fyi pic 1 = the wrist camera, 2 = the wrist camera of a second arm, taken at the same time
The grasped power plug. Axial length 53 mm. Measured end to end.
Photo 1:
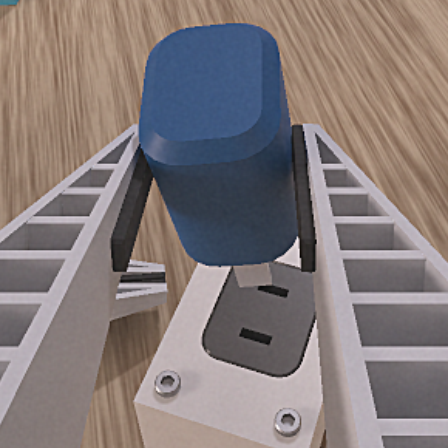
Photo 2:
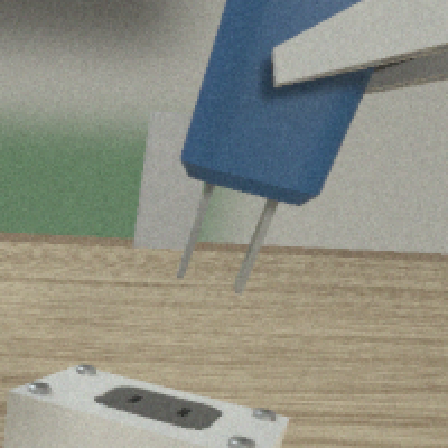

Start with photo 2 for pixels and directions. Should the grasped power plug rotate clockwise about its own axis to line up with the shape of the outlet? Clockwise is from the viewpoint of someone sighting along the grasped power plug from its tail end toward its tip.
yes

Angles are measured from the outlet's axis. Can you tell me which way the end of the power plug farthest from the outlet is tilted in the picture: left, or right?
Right

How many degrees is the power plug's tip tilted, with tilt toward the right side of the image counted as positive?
-7°

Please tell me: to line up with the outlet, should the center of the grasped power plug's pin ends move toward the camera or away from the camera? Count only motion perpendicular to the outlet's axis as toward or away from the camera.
away

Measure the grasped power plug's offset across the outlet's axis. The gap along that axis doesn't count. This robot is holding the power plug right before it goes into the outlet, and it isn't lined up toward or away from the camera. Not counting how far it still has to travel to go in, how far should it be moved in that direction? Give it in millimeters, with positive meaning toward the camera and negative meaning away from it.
-1.5 mm

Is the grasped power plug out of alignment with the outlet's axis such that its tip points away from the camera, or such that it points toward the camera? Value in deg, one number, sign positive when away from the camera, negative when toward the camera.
7

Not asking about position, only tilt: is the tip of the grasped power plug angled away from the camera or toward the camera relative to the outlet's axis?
away
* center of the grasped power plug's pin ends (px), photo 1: (256, 254)
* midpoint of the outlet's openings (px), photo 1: (264, 312)
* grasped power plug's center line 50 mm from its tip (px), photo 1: (210, 89)
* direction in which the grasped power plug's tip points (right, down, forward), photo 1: [0.13, 0.63, 0.76]
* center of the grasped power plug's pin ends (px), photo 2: (208, 283)
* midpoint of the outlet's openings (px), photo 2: (159, 405)
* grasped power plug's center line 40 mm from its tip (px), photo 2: (293, 50)
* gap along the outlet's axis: 28.9 mm
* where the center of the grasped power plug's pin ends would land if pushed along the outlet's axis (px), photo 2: (178, 410)
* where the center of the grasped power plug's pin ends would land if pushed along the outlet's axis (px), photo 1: (256, 331)
